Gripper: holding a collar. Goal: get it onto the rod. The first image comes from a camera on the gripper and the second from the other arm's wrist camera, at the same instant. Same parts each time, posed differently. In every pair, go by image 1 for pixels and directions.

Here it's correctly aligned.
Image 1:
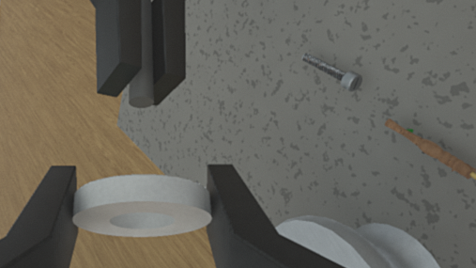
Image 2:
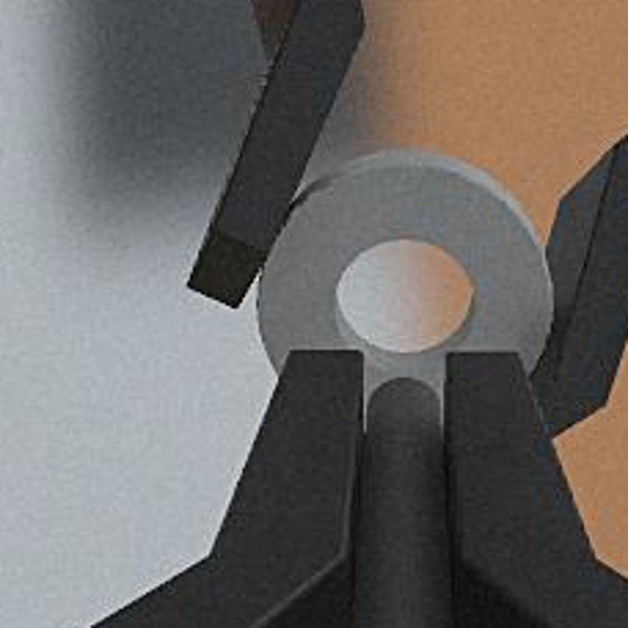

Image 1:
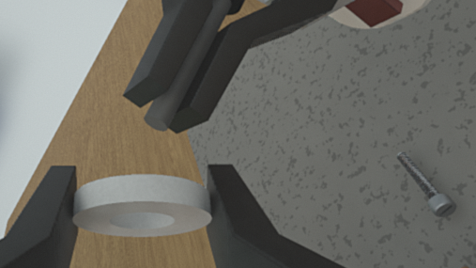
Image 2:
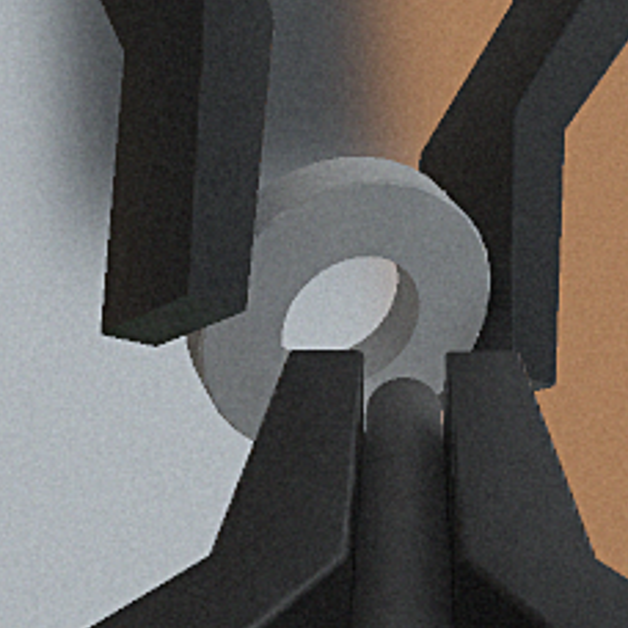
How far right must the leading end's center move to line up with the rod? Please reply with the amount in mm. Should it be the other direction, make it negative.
-5.0
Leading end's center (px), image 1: (142, 196)
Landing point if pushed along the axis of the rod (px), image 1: (173, 134)

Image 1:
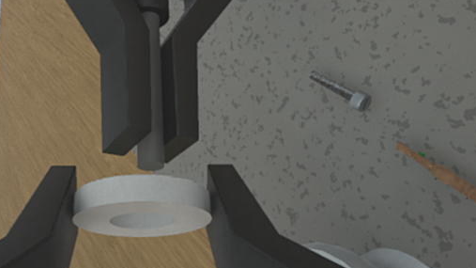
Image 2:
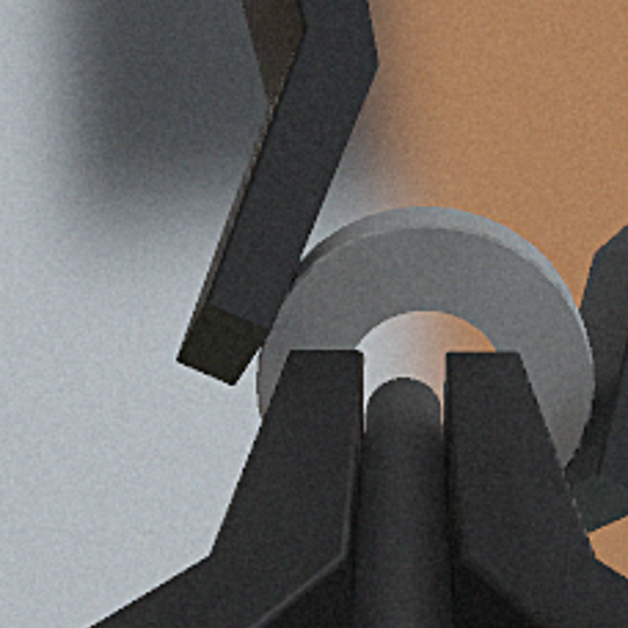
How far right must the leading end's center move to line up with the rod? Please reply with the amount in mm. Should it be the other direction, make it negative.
2.0
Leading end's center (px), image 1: (142, 196)
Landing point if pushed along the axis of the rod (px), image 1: (141, 166)

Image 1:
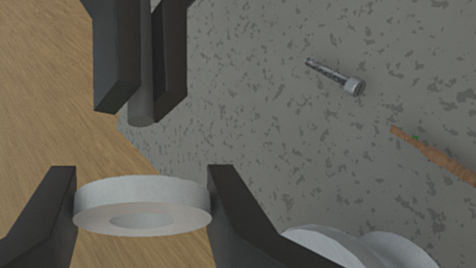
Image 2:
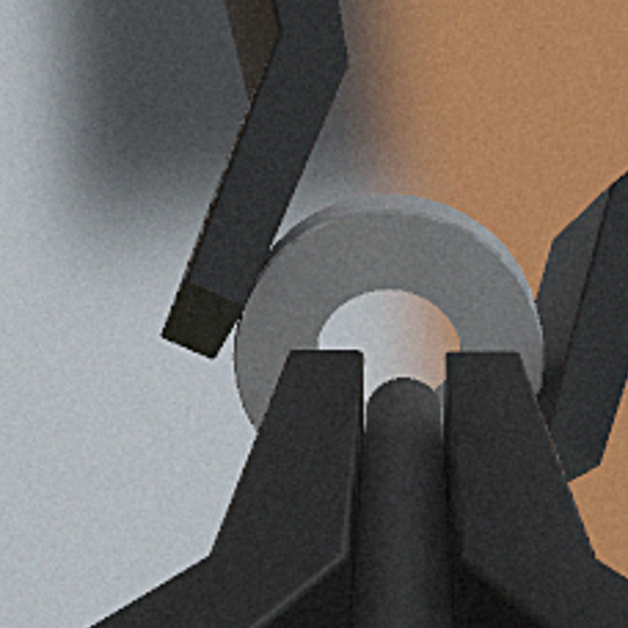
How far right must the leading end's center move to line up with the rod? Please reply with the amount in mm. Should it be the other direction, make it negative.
-0.2
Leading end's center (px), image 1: (142, 196)
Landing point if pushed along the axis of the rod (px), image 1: (141, 127)
